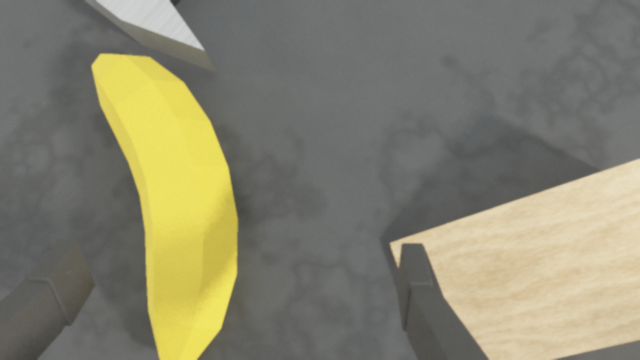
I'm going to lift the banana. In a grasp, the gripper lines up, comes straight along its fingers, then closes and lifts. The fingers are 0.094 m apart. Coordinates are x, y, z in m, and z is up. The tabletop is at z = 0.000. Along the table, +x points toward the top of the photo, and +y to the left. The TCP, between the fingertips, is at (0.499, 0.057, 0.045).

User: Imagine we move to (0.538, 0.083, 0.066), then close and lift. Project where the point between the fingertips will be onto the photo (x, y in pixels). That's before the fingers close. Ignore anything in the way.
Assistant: (136, 117)

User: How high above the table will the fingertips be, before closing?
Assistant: 0.066 m

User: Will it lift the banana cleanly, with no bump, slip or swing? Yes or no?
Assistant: No

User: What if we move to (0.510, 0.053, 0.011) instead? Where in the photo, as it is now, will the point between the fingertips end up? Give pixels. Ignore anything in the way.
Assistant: (271, 235)
